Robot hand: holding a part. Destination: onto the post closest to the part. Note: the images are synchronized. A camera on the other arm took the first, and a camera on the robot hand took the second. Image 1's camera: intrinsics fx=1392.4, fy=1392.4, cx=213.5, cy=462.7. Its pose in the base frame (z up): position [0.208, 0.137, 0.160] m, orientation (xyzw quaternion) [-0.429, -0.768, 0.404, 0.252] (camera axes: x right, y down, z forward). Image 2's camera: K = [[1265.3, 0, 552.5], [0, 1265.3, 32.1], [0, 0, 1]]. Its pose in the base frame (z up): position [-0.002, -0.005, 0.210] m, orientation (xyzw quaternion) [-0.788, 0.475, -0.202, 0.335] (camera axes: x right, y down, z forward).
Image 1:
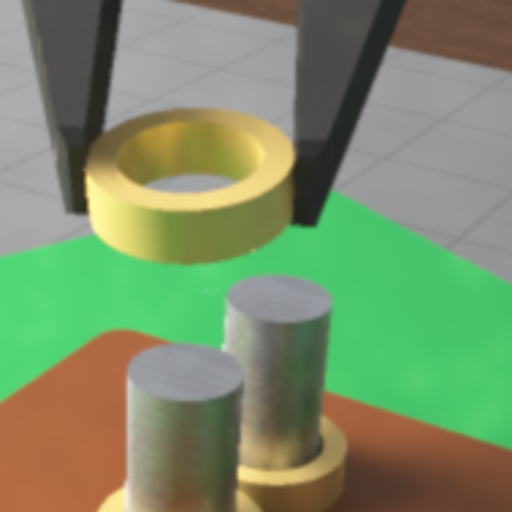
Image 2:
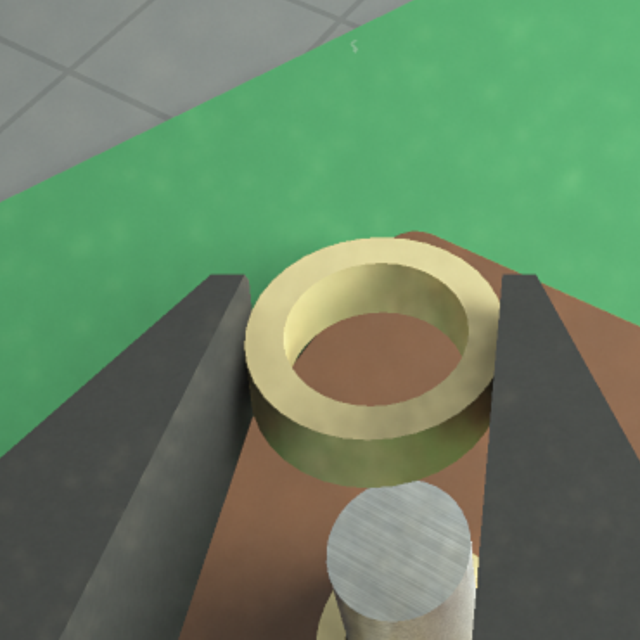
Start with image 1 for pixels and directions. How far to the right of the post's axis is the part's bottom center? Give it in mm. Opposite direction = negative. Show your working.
Bottom at [192, 210], post at [185, 371]
Gap along the axis ≈ 28.6 mm
Pushed straight on, it lands at [186, 391]
Its miss has a component of 0.9 px to the right
Scale that way ≈ 6.69 px/mm
Offset = 0.9 / 6.69 = 0.1 mm
Answer: +0.1

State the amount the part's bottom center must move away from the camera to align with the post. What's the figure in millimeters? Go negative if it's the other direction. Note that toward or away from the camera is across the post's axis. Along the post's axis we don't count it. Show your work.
Image 1: bottom at [192, 210], post at [185, 371]
Image 2: bottom at [378, 380], post at [398, 547]
Let g be the gap along the axis, d the offset away from image 1's camera, and s the offset to the right in image 1
s ≈ 0.1 mm
In image 1 it looks 21.9 mm out along the axis: 0.87 g + 0.49 d = 21.9
In image 2 it looks 17.4 mm out along the axis: 0.42 g - 0.89 d + 0.21 s = 17.4
Solving: g = 28.6 mm, d = -6.0 mm
Answer: +6.0

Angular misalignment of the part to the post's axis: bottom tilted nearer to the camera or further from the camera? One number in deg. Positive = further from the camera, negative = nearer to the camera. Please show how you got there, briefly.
If it were straight, the part would be seen about 67° from end-on
It's seen about 59° from end-on
Its back end leans 67 - 59 = 8° nearer to the camera, so its bottom points further from the camera
Answer: +8

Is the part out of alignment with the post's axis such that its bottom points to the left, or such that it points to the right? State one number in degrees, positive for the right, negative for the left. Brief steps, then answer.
Bottom at [192, 210]
10 mm back along its center line: [188, 144]
If it were straight, that would be at [194, 139]
The difference has a component of 5.4 px to the left
At about 7.57 px/mm, that's 5.4 / 7.57 = 0.7 mm
Its back end leans asin(0.7 / 10) = 4° that way, so its bottom points to the right
Answer: +4
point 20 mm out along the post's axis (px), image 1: [189, 249]
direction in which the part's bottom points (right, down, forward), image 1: [0.03, 0.75, 0.66]
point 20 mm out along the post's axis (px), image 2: [383, 469]
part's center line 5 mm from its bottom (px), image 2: [377, 350]
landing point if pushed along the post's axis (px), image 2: [399, 499]

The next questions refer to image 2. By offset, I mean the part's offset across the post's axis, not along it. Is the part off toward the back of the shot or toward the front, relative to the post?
Toward the back

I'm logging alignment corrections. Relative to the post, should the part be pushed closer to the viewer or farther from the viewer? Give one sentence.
It should be pushed closer to the viewer.
